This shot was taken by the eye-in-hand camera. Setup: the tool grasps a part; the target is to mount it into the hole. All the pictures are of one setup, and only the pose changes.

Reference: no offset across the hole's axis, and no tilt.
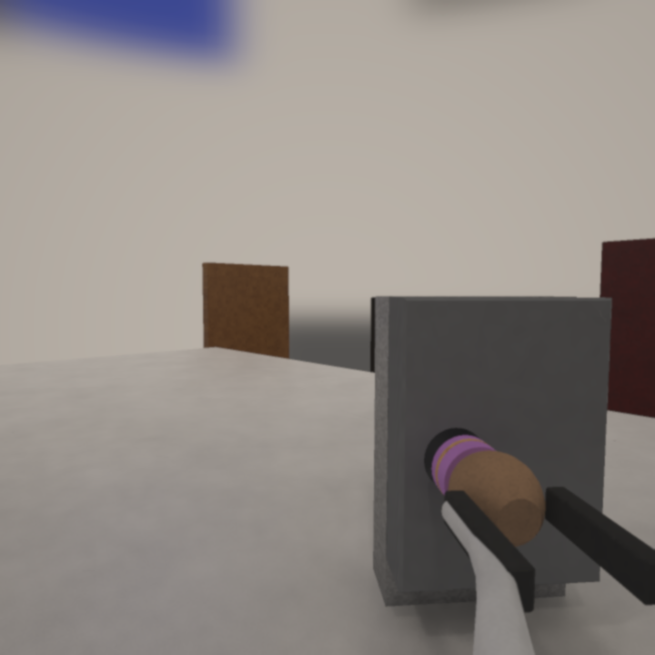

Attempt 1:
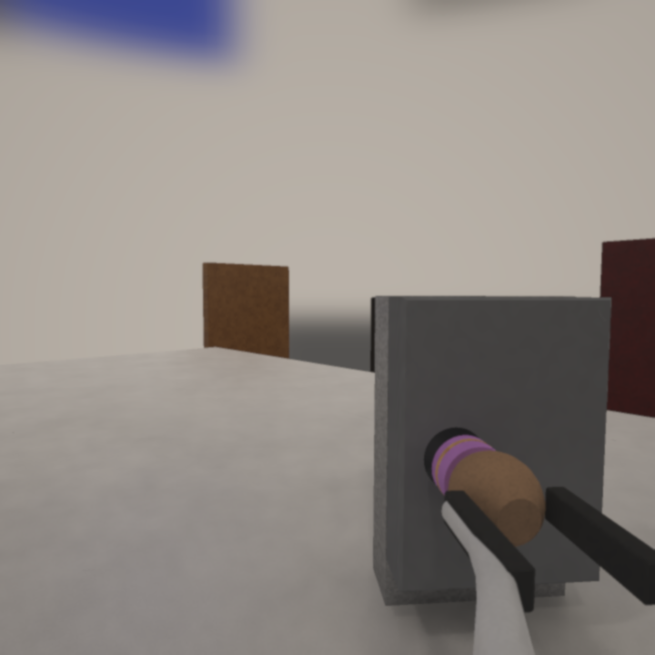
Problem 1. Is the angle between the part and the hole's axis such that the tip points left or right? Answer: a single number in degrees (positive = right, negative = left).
0

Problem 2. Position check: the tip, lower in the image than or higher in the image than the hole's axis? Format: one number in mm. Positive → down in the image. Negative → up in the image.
0
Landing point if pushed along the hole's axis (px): (455, 458)
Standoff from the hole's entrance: 2 mm
